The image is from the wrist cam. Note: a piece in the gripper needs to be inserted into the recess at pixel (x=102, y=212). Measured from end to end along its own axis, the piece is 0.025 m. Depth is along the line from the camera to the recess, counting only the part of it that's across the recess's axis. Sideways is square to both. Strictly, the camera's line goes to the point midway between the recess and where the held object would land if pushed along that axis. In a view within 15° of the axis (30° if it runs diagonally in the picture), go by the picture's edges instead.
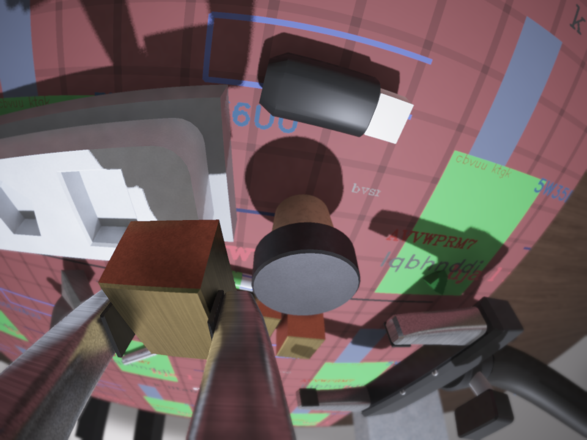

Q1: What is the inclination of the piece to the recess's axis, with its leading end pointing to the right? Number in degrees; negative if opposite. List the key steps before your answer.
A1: Leading end at (188, 262)
20 mm back along its center line: (173, 315)
If it were straight, that would be at (175, 316)
The difference has a component of 2.5 px to the left
At about 3.5 px/mm, that's 2.5 / 3.5 = 0.7 mm
Its tail end leans asin(0.7 / 20) = 2° that way, so its leading end points to the right
So: 2

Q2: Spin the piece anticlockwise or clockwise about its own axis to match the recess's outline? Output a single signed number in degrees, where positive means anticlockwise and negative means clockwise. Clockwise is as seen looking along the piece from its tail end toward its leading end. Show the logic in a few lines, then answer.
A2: Across its leading end, its midline runs from (153, 262) to (228, 263)
Matched to the recess, that would run from (152, 260) to (228, 265)
So it's rolled about 4° anticlockwise
So: -4
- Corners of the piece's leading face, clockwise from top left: (134, 221), (217, 219), (237, 296), (169, 294)
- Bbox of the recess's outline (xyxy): [59, 171, 145, 247]
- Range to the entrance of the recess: 13.0 cm
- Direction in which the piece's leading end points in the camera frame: [0.00, -0.64, 0.77]
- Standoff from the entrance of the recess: 21.0 mm
